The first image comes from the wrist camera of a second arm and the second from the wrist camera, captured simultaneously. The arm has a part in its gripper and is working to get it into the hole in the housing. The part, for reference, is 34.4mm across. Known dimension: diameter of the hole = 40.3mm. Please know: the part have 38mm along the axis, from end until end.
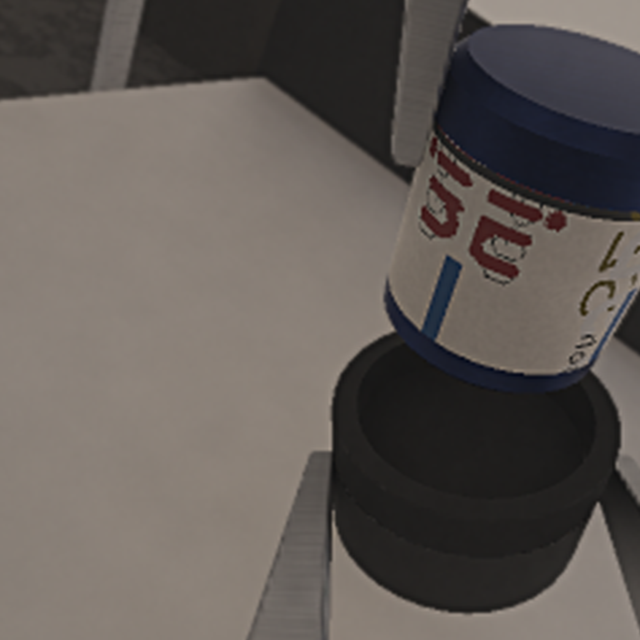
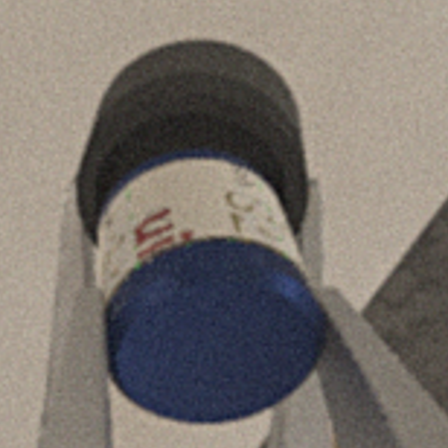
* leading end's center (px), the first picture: [486, 326]
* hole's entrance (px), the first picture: [474, 405]
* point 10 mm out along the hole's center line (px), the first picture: [483, 360]
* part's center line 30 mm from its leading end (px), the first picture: [565, 137]
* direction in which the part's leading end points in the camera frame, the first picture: [-0.17, 0.64, 0.75]
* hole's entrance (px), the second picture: [188, 201]
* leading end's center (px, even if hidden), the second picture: [186, 224]
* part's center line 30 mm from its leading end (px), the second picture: [208, 327]
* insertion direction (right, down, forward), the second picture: [0.18, -0.63, 0.75]
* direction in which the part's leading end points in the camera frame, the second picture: [0.01, -0.63, 0.77]
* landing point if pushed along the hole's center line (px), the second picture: [190, 186]
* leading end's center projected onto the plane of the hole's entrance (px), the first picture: [473, 391]

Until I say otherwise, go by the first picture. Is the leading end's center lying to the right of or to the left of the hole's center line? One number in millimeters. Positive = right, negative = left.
-1

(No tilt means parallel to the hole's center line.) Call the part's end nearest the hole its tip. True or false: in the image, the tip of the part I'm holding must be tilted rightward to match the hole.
True

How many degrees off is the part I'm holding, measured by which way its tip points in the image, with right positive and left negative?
-9.7°

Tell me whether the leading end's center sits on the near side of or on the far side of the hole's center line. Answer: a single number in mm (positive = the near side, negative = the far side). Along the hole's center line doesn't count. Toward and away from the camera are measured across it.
-4

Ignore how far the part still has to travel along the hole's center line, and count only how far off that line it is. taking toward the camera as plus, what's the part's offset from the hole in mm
-4 mm

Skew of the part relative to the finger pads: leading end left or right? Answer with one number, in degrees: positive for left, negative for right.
0.0
